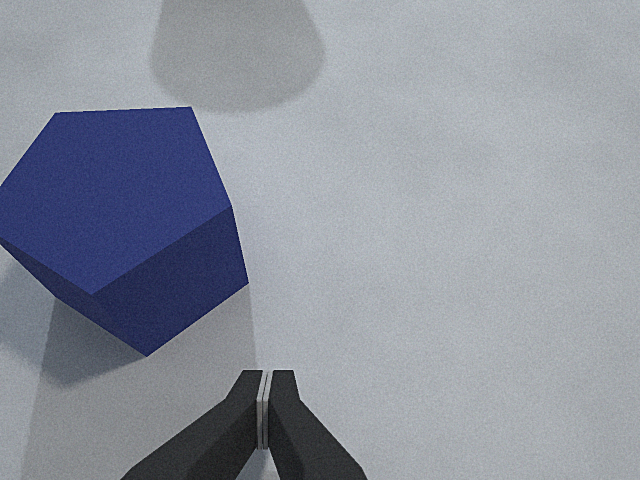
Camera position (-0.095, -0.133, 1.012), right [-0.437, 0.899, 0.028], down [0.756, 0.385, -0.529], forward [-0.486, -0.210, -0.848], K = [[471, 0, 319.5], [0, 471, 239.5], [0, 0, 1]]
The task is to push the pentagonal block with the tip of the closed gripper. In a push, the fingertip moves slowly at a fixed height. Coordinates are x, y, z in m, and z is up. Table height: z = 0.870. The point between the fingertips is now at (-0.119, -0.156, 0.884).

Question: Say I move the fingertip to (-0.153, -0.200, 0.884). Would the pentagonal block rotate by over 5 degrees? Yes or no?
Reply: Yes

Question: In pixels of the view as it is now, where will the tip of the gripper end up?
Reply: (201, 235)

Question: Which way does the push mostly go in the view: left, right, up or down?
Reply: up
